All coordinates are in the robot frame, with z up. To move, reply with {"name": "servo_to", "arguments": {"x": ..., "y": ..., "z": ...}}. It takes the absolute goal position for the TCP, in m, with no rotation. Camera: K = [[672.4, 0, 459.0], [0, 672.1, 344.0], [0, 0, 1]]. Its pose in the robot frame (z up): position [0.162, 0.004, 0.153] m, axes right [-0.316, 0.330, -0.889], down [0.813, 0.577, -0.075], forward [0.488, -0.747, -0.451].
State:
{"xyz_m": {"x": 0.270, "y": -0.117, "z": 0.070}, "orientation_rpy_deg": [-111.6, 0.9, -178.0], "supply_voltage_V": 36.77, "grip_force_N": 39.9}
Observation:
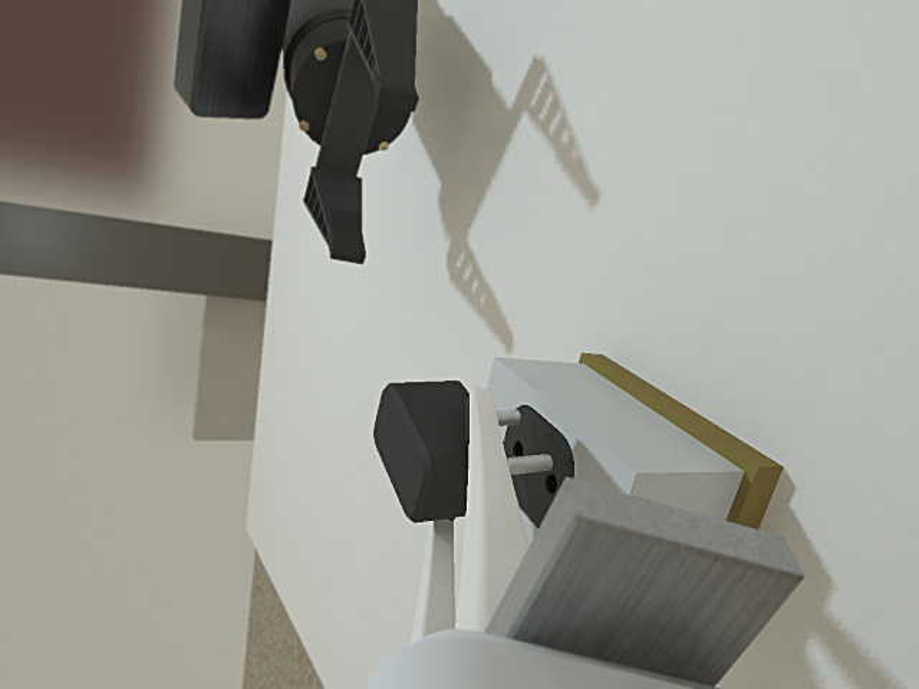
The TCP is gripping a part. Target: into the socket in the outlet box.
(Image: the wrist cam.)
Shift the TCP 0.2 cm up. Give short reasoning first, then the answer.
Now at {"x": 0.270, "y": -0.117, "z": 0.070}
Move by {"x": 0.000, "y": 0.000, "z": 0.002}
x: 0.270 + 0.000 = 0.270
y: -0.117 + 0.000 = -0.117
z: 0.070 + 0.002 = 0.072
Answer: {"name": "servo_to", "arguments": {"x": 0.270, "y": -0.117, "z": 0.072}}

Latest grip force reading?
39.9 N
